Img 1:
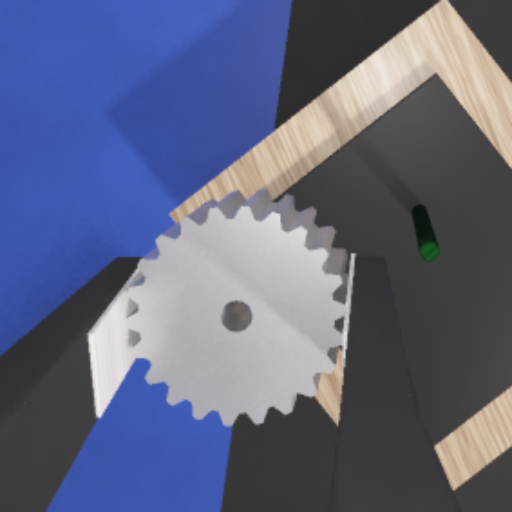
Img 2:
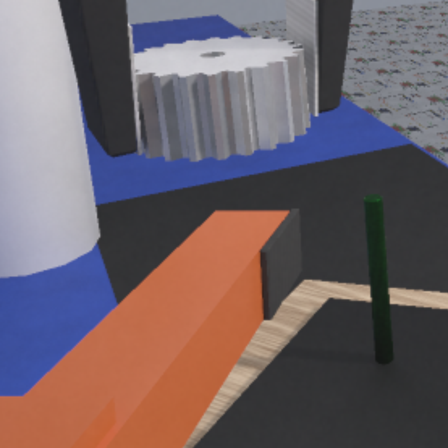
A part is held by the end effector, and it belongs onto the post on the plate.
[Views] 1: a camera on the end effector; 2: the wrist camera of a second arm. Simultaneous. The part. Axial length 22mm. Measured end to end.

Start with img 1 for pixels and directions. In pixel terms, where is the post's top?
[429, 251]
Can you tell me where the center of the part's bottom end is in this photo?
[255, 285]
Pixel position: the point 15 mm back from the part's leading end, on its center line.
[242, 305]
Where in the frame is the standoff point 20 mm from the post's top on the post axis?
[434, 271]
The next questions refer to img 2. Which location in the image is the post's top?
[372, 197]
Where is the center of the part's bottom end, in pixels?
[221, 132]
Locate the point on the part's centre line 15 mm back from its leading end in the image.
[215, 78]
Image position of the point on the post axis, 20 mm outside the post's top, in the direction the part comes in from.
[368, 135]
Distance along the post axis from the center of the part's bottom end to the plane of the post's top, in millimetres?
30.5 mm
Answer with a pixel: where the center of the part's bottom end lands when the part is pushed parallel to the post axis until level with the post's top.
[234, 236]
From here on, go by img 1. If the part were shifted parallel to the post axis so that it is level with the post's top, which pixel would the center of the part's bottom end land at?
[275, 252]
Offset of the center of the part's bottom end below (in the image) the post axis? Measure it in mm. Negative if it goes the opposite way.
0.1
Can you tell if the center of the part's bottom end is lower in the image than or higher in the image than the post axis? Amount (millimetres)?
0.1 mm lower
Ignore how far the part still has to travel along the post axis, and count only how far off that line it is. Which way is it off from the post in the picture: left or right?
Left
